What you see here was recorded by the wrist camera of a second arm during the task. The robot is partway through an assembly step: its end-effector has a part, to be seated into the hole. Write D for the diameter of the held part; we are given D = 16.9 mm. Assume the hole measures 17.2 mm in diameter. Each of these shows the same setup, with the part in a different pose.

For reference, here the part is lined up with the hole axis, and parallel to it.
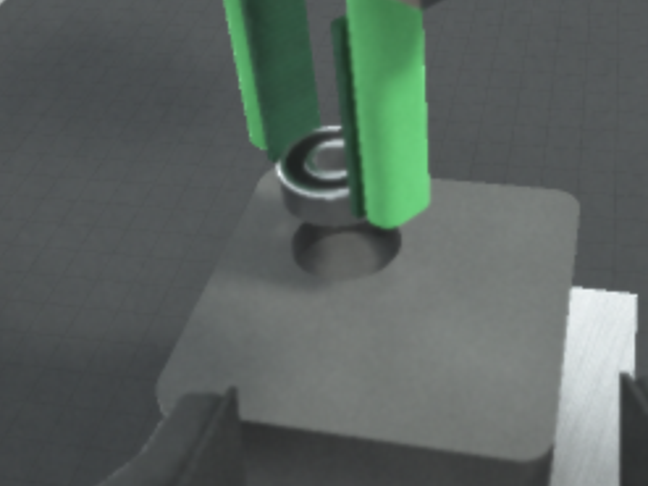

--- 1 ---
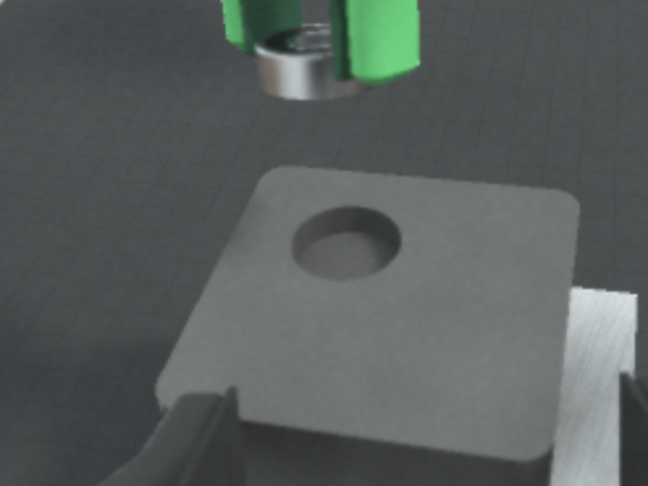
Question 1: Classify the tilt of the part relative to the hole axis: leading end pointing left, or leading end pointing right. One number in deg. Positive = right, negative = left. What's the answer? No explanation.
-2
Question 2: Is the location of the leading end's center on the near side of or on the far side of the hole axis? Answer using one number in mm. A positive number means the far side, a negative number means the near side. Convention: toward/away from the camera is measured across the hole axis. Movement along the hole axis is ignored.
2
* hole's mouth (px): (346, 241)
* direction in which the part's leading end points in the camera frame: [0.05, 0.88, 0.47]

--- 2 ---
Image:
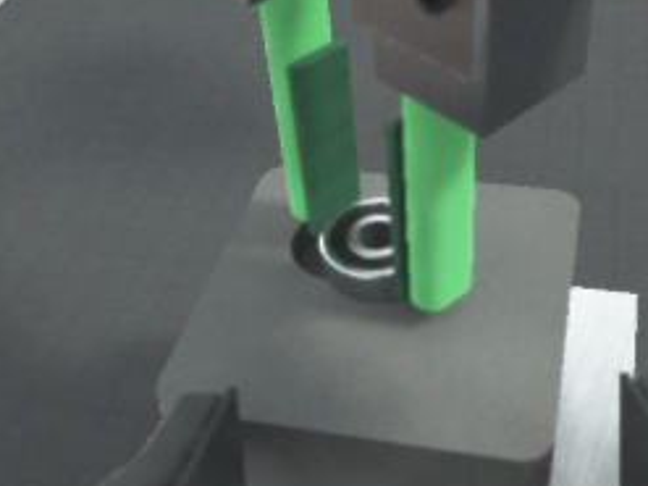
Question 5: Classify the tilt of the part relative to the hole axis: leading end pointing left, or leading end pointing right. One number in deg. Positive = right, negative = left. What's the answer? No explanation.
-1
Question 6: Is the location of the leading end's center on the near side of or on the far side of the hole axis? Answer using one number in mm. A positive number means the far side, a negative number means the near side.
-6
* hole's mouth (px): (346, 241)
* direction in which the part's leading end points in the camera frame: [0.05, 0.72, 0.70]

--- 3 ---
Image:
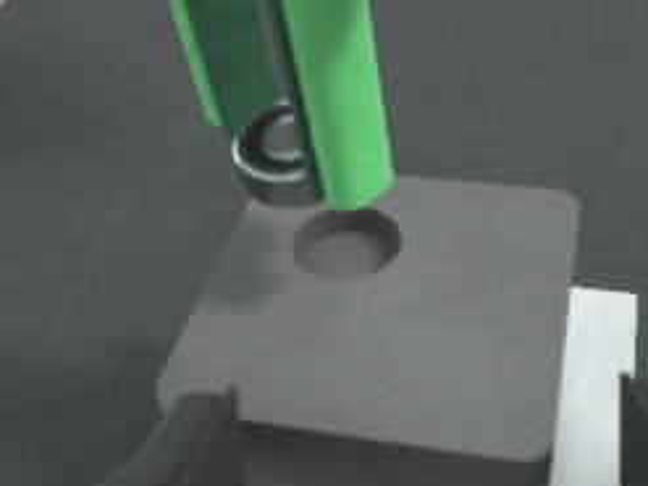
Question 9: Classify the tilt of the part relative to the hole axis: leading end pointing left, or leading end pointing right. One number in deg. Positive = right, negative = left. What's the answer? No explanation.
4
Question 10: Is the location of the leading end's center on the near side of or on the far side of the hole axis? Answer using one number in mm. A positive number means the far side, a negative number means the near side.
-3
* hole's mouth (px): (346, 241)
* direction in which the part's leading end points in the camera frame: [0.12, 0.67, 0.73]

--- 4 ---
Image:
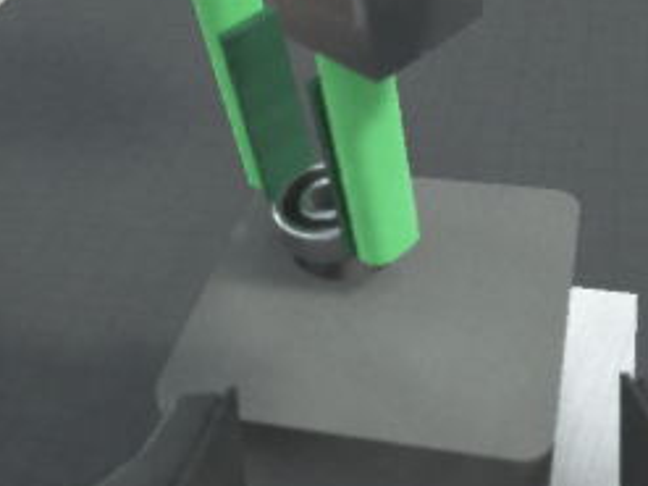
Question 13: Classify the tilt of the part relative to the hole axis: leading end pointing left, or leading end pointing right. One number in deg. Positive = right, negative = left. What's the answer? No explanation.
4
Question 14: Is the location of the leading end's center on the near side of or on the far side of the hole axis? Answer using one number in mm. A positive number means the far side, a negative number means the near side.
1
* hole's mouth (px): (346, 241)
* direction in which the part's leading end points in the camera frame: [0.14, 0.70, 0.70]
